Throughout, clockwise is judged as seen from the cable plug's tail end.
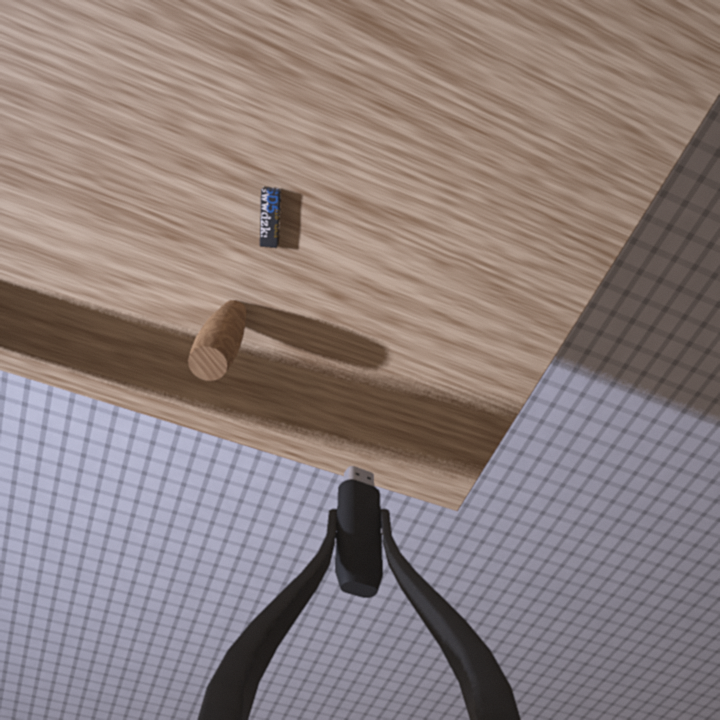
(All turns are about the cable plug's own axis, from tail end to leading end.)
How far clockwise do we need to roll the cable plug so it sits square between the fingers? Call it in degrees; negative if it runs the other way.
-28
